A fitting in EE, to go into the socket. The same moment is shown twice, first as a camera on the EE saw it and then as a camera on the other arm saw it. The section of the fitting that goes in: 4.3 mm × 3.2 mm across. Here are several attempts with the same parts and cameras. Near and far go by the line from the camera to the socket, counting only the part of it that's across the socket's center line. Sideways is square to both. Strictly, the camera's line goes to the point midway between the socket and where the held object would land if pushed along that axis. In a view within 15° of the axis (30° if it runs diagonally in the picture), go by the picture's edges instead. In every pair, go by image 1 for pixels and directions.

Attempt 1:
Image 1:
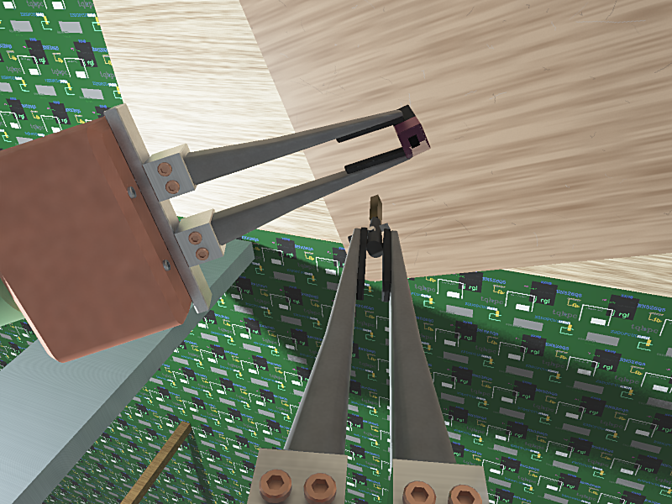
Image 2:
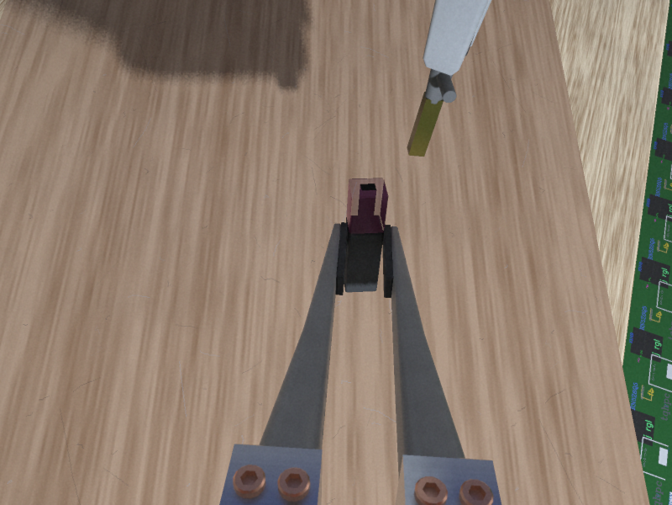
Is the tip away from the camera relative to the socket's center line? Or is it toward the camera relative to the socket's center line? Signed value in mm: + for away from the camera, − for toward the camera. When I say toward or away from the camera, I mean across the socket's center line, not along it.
9

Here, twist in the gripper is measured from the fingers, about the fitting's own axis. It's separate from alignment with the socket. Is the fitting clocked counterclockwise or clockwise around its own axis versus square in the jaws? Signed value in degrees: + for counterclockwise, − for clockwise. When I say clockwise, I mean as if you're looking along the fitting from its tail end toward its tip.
26

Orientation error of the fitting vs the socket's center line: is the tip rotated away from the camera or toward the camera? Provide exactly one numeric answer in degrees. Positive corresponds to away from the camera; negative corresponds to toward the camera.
-7

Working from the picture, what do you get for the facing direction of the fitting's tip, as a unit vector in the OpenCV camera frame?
[0.08, -0.56, 0.82]

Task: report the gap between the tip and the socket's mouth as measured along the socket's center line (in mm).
27

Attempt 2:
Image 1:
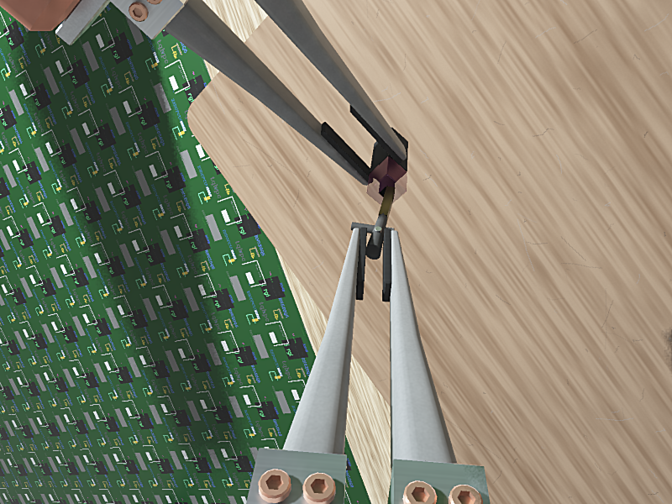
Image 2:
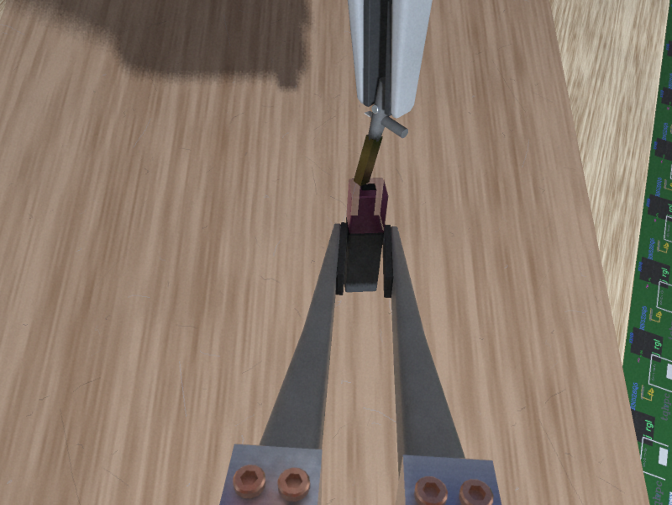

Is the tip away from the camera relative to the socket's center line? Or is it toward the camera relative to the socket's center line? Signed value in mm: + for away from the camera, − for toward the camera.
-2

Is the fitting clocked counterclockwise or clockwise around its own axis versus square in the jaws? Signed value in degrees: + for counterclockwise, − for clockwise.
1

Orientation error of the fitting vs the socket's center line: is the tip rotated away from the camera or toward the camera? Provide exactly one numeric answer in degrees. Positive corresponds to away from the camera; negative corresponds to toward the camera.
-7

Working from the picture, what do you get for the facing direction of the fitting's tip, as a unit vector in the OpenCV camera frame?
[0.24, -0.68, 0.70]

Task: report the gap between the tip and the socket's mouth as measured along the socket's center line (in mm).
2

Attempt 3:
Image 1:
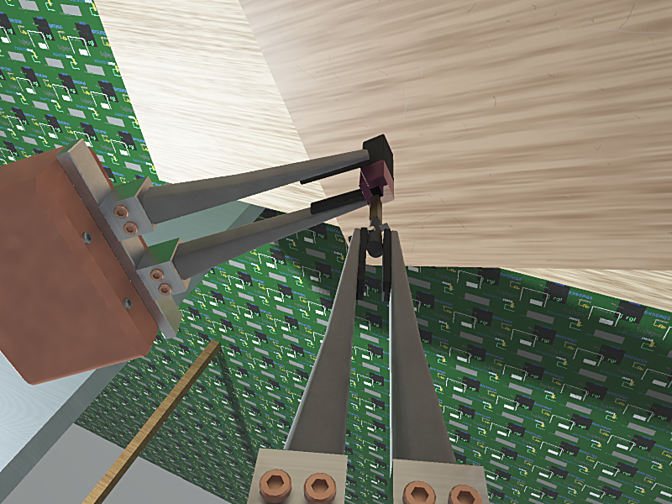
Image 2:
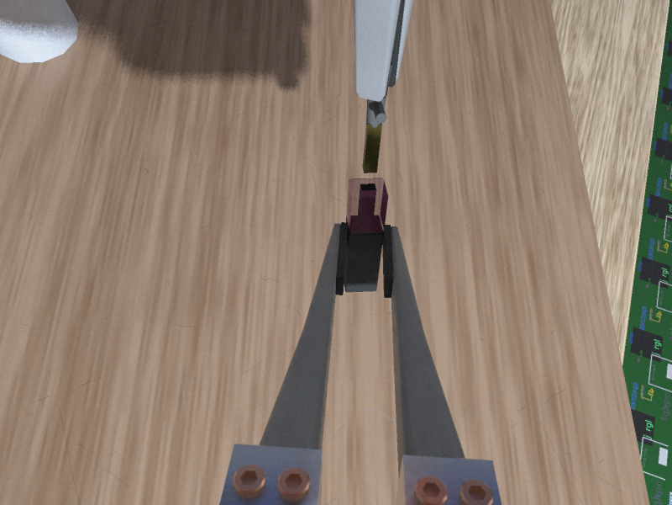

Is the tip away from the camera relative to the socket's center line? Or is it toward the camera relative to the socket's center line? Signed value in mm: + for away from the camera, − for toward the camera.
0

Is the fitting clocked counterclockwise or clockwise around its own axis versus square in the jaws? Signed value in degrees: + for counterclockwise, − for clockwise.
27

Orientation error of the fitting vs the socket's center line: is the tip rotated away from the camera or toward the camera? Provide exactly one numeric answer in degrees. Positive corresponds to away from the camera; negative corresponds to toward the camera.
0

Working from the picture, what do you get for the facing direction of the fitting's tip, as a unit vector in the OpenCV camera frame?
[0.08, -0.56, 0.82]

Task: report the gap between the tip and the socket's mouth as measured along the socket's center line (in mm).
6

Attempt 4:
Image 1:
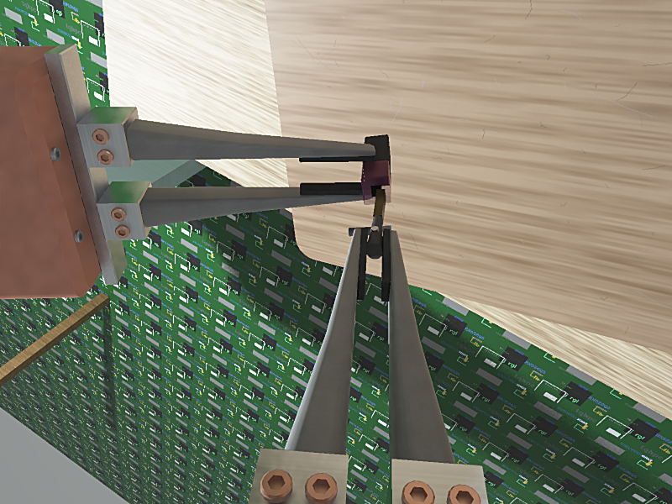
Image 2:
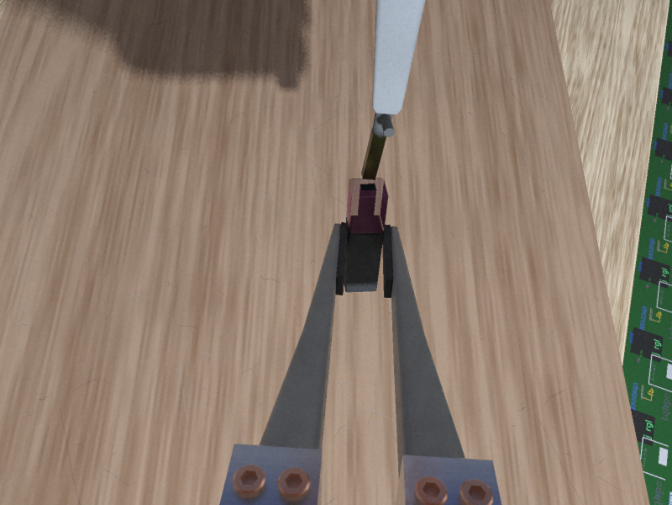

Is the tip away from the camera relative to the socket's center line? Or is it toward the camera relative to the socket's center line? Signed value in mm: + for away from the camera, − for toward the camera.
0

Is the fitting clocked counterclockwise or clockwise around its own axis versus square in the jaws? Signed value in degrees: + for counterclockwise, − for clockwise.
10

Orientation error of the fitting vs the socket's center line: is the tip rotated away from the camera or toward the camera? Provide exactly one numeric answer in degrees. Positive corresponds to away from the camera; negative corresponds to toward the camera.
-7

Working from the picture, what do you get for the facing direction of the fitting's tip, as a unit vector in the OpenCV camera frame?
[0.13, -0.65, 0.75]

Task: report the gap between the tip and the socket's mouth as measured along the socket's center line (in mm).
3

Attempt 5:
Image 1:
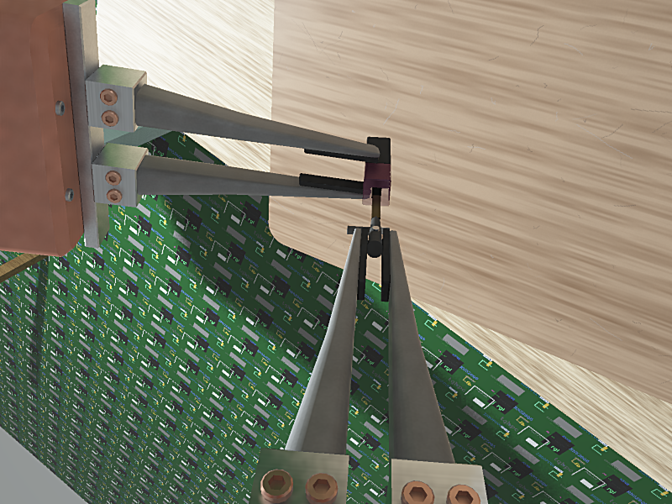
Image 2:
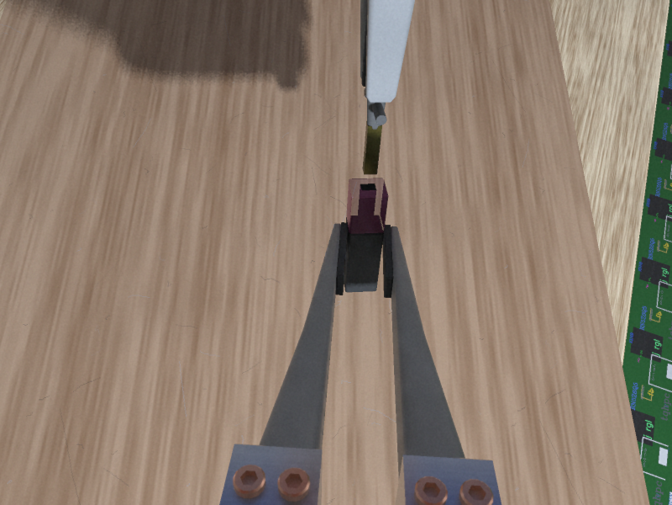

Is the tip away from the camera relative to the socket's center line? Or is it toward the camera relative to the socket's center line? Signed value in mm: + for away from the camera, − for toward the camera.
0

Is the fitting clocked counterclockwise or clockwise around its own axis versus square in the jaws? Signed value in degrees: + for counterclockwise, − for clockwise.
0

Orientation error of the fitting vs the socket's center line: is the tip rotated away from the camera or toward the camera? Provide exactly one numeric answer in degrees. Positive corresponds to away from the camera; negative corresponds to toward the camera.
0

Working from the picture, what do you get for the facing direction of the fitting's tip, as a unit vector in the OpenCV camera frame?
[0.08, -0.56, 0.82]

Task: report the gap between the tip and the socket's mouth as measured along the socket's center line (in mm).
6

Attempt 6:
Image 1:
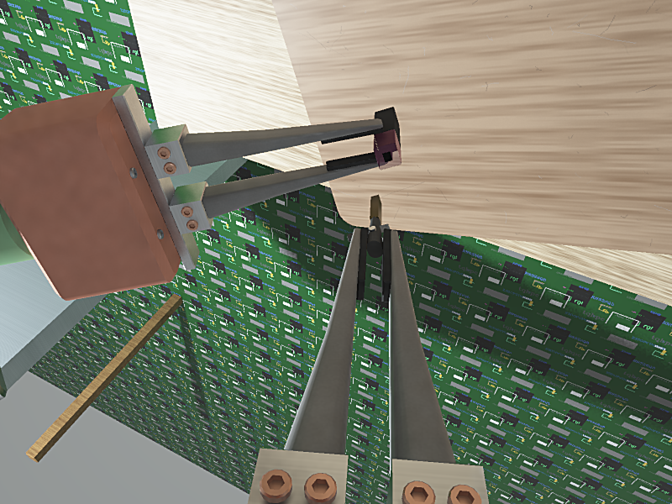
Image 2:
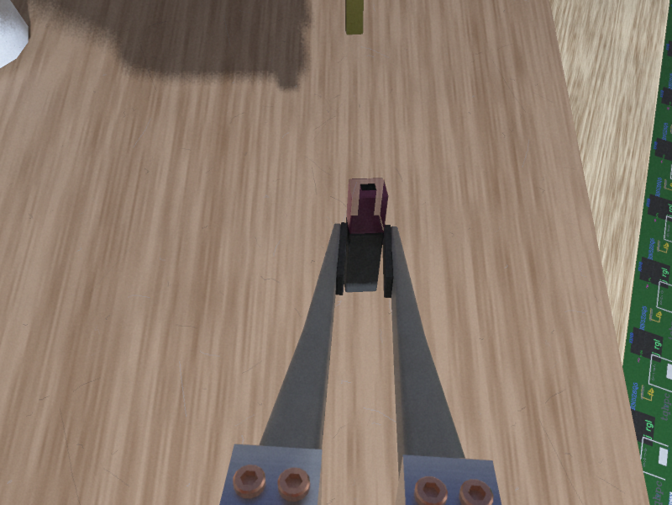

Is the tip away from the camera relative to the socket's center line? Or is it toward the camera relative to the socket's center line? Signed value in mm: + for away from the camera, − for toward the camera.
-7

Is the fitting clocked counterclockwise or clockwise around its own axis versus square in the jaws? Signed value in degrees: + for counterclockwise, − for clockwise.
20

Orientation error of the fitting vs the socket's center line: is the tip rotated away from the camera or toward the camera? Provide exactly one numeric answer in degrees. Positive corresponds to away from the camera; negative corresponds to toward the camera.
3

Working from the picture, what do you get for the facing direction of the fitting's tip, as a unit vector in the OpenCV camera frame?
[0.08, -0.56, 0.82]

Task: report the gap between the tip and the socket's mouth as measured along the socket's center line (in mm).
50
